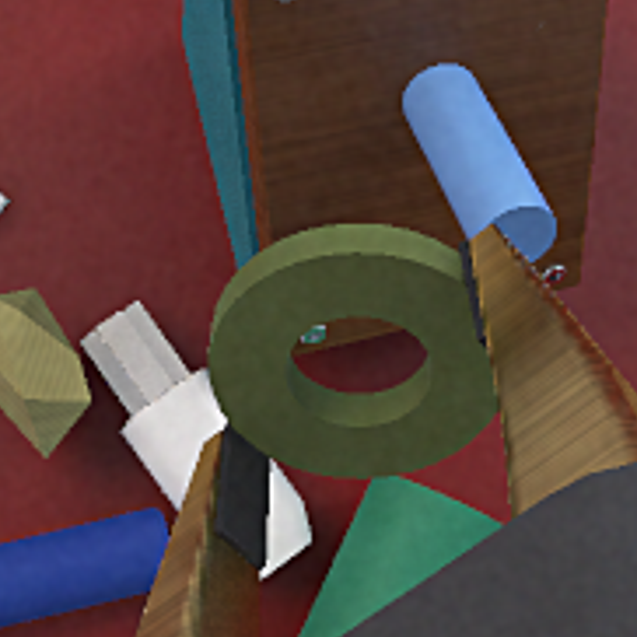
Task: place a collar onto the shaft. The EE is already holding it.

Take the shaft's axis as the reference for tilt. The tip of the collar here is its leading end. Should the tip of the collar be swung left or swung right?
It should be swung left.
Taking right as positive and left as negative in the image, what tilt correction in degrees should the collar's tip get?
-13.1°
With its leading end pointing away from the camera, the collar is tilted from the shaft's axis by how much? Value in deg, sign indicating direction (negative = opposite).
12.7
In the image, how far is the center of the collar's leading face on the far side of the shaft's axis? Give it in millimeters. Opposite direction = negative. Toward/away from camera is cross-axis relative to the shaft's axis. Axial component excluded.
-12
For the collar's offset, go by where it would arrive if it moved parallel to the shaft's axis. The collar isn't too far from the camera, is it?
No, it isn't.
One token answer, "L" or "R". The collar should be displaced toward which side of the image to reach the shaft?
R
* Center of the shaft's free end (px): (516, 239)
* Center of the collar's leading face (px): (359, 341)
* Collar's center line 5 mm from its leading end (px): (358, 371)
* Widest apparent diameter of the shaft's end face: 87 px
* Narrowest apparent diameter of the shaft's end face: 57 px
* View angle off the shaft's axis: 48.9°
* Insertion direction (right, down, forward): [-0.32, -0.67, 0.67]
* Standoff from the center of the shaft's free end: 14 mm
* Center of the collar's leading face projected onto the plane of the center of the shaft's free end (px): (325, 256)
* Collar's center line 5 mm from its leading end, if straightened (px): (372, 374)
